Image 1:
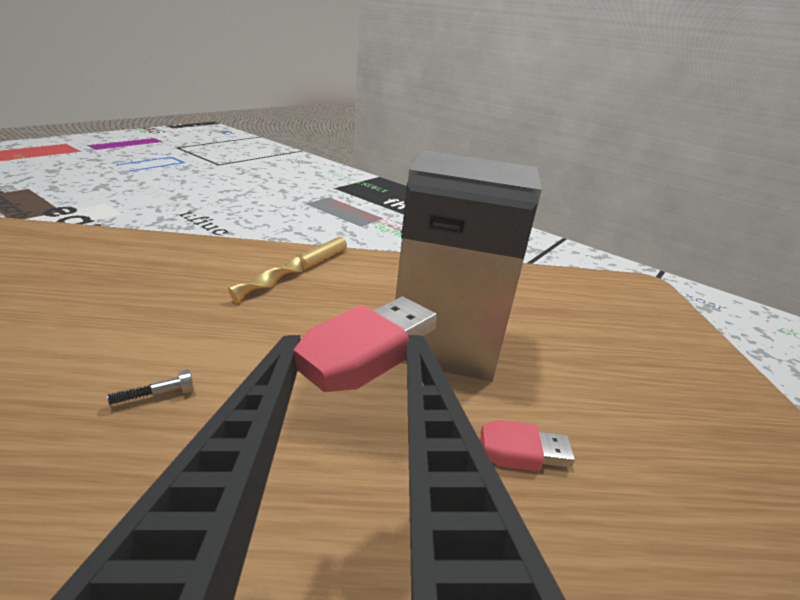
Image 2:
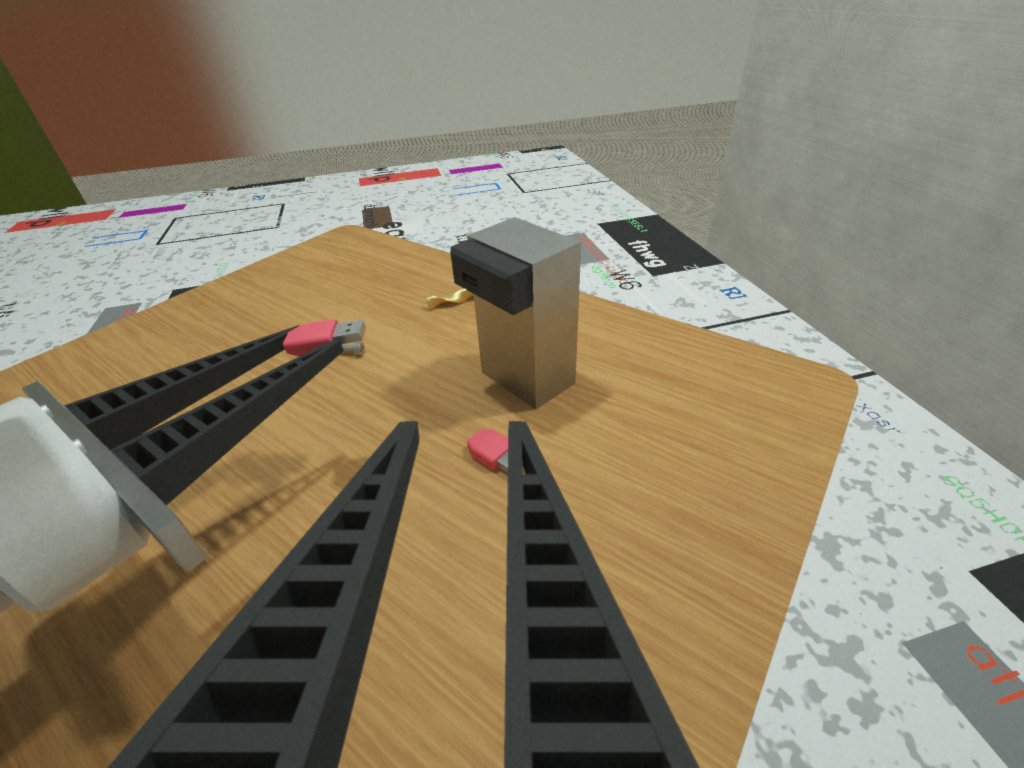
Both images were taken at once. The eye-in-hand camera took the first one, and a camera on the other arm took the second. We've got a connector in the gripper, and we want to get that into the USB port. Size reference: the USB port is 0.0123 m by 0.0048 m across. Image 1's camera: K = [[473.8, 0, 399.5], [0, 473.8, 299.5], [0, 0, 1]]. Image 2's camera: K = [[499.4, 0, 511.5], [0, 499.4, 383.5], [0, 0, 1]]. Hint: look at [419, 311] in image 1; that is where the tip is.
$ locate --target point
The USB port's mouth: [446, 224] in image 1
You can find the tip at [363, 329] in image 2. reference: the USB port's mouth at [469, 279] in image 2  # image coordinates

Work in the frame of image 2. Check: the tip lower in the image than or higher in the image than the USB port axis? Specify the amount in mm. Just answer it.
1 mm lower

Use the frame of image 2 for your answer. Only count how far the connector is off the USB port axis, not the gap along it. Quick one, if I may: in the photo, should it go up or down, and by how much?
Up, 1 mm

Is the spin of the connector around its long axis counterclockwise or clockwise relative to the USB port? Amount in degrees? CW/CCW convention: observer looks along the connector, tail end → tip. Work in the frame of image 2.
6° counterclockwise

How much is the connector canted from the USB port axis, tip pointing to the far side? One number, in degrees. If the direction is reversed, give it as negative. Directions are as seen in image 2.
-32

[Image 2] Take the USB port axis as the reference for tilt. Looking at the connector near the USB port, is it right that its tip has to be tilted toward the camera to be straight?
No

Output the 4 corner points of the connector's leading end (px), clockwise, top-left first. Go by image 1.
[402, 295], [437, 313], [436, 328], [402, 310]

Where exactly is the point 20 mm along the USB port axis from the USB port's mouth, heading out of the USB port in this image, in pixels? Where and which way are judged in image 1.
[439, 245]

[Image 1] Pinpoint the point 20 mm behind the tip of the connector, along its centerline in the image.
[357, 345]

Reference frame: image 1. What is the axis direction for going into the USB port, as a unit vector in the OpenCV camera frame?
[0.20, -0.48, 0.85]

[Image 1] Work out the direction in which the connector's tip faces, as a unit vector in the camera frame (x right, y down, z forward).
[0.72, -0.36, 0.59]

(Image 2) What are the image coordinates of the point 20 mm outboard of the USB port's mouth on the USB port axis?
[436, 294]

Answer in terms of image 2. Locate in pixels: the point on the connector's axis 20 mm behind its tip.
[318, 337]

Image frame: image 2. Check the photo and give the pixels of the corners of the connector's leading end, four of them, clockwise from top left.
[363, 319], [366, 327], [362, 340], [359, 331]

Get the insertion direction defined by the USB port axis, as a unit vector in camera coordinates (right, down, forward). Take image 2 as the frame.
[0.74, -0.45, 0.49]

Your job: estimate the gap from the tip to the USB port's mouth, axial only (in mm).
60

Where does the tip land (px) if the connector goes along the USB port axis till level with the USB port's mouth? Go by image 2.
[470, 281]

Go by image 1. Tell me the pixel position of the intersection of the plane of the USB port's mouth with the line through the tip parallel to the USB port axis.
[446, 227]

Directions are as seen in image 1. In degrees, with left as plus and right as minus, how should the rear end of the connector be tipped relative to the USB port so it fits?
-33°

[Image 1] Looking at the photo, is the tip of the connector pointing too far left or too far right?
It's pointing too far right.
